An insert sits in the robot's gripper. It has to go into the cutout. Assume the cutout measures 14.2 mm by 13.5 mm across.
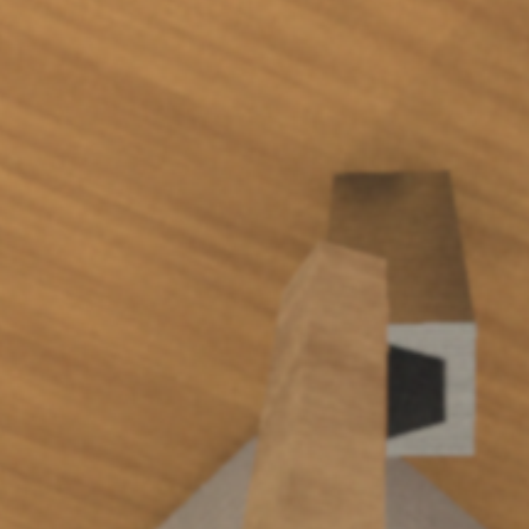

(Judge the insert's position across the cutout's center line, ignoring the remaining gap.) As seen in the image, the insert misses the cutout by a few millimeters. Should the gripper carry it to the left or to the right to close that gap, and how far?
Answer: To the right, 6.9 mm
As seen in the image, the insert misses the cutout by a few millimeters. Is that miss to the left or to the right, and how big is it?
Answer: To the left, 6.9 mm
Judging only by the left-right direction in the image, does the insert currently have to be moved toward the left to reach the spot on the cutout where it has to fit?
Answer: No
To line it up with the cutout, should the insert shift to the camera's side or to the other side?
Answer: the other side
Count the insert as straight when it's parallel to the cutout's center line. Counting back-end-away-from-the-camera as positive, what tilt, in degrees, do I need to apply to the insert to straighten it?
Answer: -3.7 degrees
